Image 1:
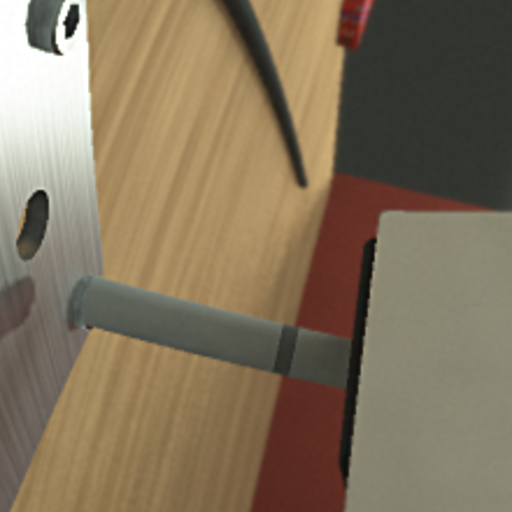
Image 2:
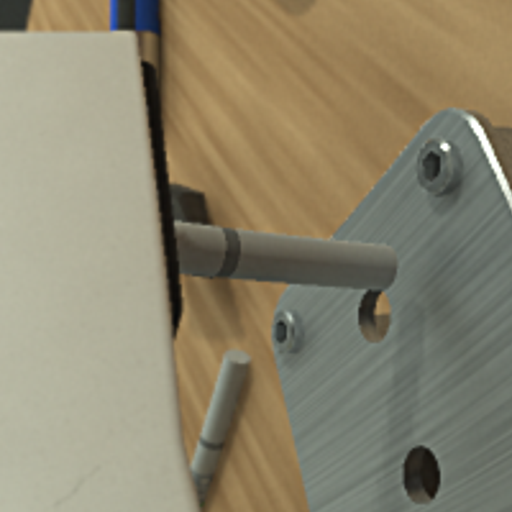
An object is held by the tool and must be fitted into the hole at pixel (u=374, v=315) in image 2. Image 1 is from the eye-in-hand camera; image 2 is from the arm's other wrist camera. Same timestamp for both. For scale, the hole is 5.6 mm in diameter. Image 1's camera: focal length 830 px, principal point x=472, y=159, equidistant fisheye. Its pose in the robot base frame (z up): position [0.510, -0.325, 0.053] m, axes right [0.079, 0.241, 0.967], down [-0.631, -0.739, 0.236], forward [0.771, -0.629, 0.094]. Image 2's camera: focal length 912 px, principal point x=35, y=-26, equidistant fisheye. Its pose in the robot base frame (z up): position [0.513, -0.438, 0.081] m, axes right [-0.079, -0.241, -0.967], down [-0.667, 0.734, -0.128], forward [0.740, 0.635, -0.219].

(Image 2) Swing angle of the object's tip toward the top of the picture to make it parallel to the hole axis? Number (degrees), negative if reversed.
5
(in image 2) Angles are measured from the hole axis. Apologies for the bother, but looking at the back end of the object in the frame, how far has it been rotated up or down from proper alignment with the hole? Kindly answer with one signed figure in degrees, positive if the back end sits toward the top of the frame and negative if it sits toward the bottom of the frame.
+5°
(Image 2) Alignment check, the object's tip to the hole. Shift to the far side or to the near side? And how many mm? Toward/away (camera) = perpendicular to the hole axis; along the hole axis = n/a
Far side, 7 mm
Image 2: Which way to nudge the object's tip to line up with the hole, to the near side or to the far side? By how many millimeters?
Far side, 7 mm
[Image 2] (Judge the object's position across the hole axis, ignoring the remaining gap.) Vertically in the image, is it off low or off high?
High
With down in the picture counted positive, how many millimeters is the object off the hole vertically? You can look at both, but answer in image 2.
-4 mm
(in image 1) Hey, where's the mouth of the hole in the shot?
x=33, y=225
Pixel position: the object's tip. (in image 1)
x=90, y=300
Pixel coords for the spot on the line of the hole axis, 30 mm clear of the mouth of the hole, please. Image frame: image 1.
x=423, y=326
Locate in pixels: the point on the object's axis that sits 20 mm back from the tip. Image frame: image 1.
x=327, y=359
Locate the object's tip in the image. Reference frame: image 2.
x=383, y=267
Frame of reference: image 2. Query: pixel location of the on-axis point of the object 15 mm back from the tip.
x=237, y=254
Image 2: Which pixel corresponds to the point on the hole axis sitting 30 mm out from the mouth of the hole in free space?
x=77, y=319
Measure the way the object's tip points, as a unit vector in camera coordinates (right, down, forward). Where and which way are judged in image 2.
[0.95, 0.21, 0.21]
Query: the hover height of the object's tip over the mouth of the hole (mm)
4 mm
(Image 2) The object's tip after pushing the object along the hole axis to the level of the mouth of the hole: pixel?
x=416, y=266
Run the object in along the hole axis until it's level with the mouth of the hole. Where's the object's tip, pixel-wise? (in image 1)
x=49, y=288
